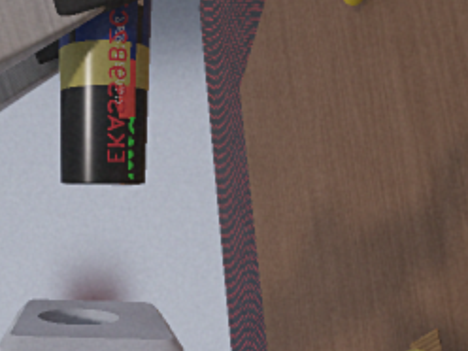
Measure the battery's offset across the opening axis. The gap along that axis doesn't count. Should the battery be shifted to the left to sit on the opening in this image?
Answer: Yes
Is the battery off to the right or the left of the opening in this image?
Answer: The right
